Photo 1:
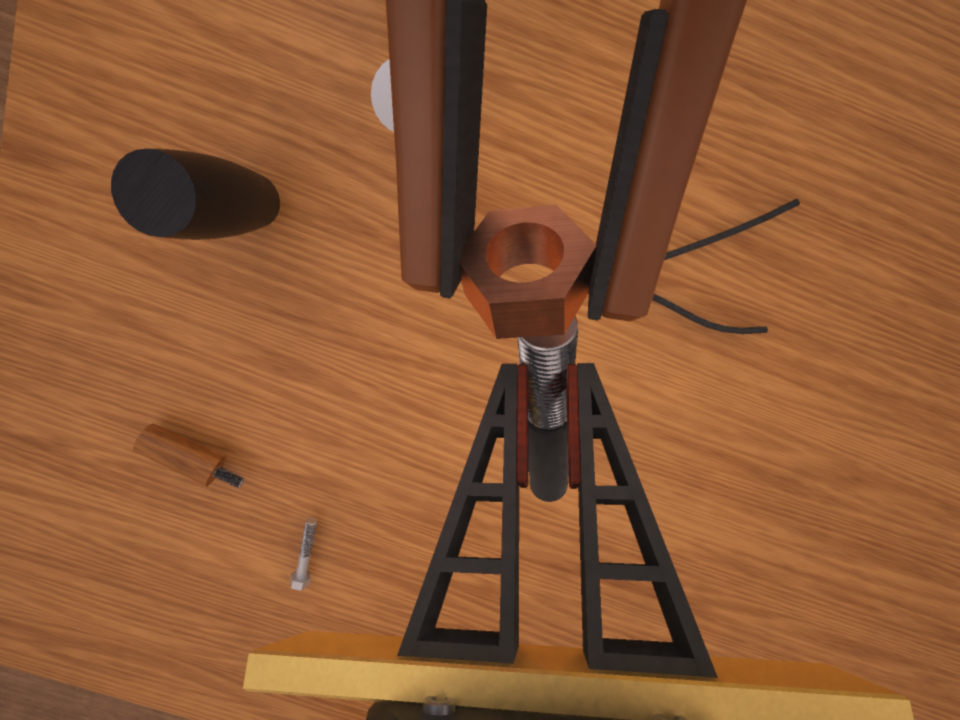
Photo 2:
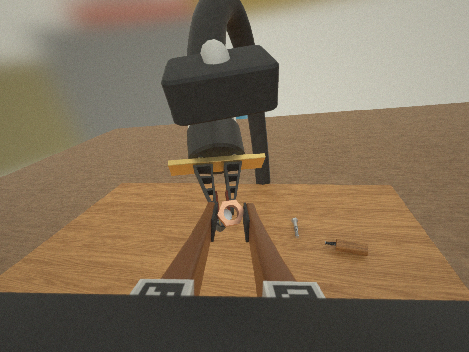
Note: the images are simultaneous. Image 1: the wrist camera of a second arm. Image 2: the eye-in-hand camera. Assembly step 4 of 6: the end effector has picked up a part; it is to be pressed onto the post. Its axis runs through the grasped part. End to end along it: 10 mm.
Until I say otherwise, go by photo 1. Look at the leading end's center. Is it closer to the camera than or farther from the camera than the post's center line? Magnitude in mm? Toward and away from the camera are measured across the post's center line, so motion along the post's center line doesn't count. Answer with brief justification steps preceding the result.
Leading end at [528, 291], post at [546, 323]
Gap along the axis ≈ 9.6 mm
Pushed straight on, it lands at [530, 321]
Its miss has a component of 2.7 px farther from the camera
Scale that way ≈ 4.42 px/mm
Offset = 2.7 / 4.42 = 0.6 mm
Answer: farther, 0.6 mm
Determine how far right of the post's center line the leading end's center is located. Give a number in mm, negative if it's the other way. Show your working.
Leading end at [528, 291], post at [546, 323]
Gap along the axis ≈ 9.6 mm
Pushed straight on, it lands at [530, 321]
Its miss has a component of 16.8 px left
Scale that way ≈ 5.32 px/mm
Offset = 16.8 / 5.32 = 3.2 mm
Answer: -3.2
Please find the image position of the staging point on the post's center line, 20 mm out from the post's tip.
[546, 252]
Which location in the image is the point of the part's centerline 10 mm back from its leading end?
[524, 252]
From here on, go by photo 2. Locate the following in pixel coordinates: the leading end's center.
[229, 214]
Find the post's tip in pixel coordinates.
[225, 215]
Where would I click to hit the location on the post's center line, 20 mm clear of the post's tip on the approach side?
[227, 212]
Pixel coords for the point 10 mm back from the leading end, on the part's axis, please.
[231, 212]
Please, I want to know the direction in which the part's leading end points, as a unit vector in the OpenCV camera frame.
[-0.13, 0.30, 0.94]
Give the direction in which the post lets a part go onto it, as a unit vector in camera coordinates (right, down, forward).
[-0.11, 0.31, 0.94]
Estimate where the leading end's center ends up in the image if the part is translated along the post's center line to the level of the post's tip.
[229, 215]
